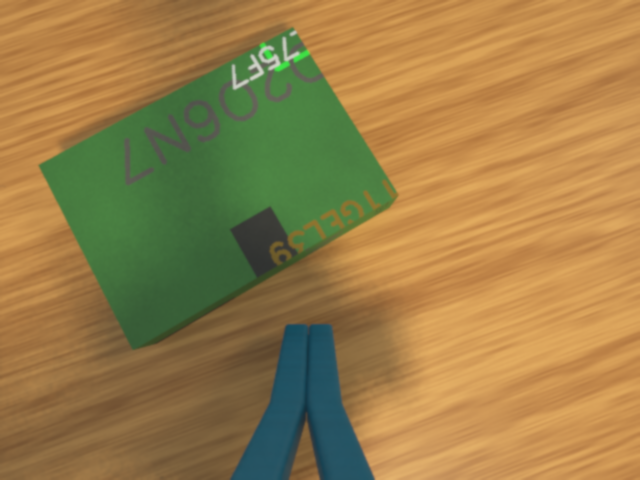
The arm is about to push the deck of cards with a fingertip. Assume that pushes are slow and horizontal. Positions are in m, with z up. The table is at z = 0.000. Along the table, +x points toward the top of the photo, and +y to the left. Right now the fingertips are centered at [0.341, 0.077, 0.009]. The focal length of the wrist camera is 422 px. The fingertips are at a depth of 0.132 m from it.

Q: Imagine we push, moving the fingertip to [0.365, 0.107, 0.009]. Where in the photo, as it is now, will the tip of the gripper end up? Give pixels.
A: [215, 260]

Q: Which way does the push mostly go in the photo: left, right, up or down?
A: left

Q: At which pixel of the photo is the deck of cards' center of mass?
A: [224, 187]

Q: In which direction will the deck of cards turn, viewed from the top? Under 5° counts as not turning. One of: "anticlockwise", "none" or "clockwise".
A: clockwise
